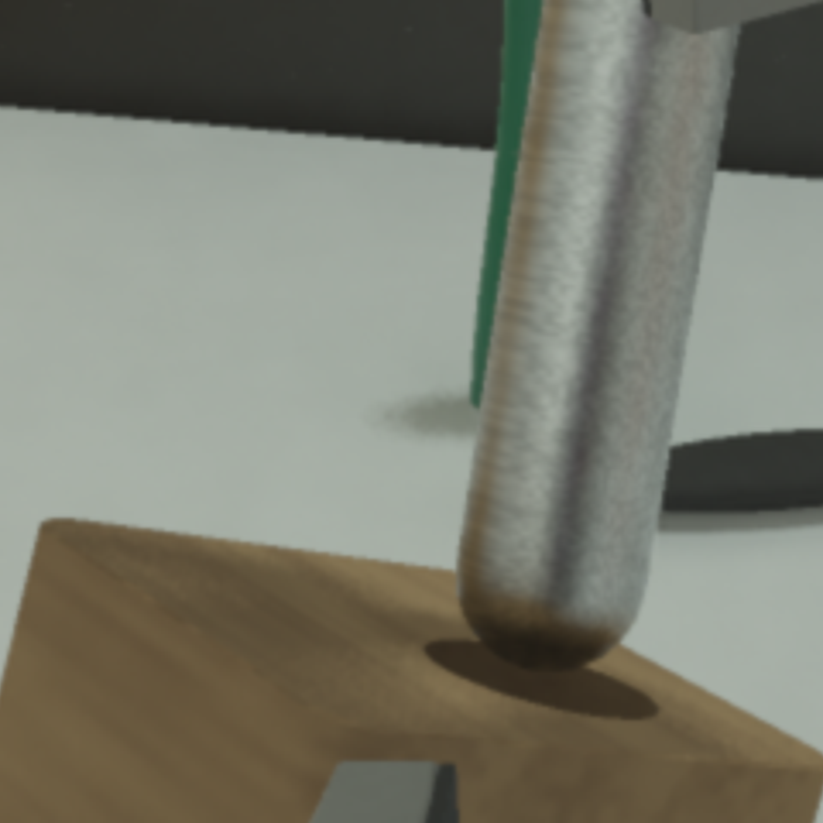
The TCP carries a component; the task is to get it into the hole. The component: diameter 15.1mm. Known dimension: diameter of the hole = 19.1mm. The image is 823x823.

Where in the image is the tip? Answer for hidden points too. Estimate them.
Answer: (536,668)
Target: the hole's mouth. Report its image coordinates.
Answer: (542,678)
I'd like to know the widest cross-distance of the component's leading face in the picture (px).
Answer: 38 px
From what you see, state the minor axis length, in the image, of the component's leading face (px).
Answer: 7 px
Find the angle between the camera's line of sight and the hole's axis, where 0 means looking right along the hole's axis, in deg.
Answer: 78 deg
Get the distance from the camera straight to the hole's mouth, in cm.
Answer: 20.1 cm
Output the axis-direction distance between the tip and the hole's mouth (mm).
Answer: 0.3 mm
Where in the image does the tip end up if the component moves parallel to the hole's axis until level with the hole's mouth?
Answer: (535,671)
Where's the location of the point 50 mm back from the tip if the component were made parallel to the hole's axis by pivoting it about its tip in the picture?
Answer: (707,49)
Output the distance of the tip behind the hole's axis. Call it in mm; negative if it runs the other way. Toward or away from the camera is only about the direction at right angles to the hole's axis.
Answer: +1.8
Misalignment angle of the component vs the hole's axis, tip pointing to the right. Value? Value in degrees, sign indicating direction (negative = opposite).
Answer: +6
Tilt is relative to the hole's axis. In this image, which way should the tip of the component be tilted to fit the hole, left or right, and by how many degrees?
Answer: Left, 6 degrees
